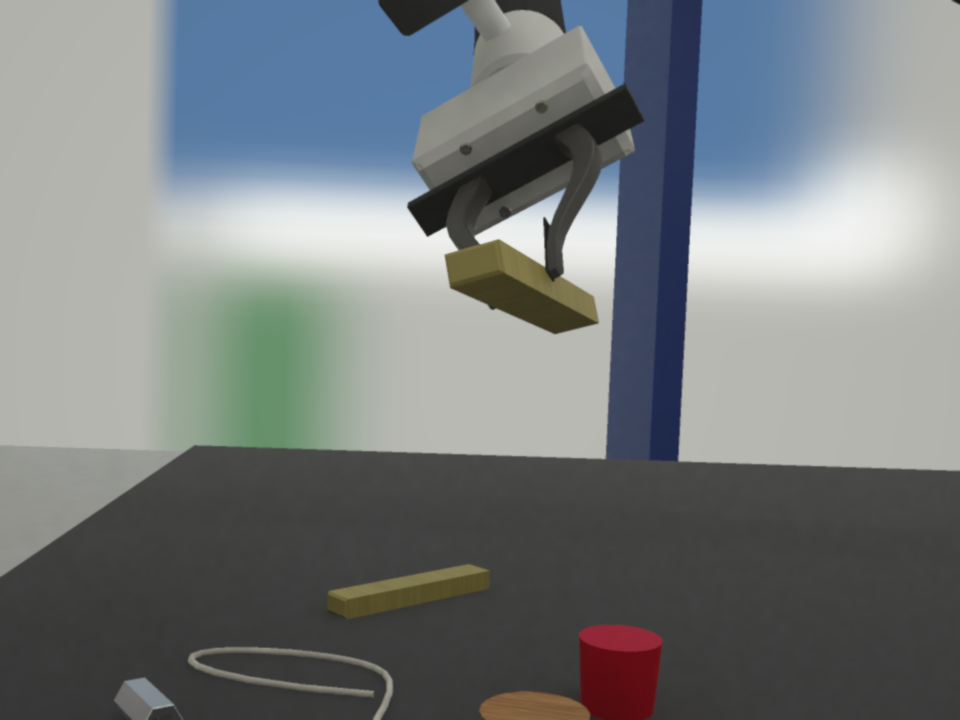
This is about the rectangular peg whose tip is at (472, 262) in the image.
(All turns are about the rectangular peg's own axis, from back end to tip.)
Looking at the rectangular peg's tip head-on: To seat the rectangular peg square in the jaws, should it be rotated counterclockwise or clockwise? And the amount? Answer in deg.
Counterclockwise, 12 degrees
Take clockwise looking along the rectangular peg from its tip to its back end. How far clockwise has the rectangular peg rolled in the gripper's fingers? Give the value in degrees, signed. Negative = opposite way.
12
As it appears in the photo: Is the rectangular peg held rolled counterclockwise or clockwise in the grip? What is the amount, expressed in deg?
Clockwise, 12 degrees
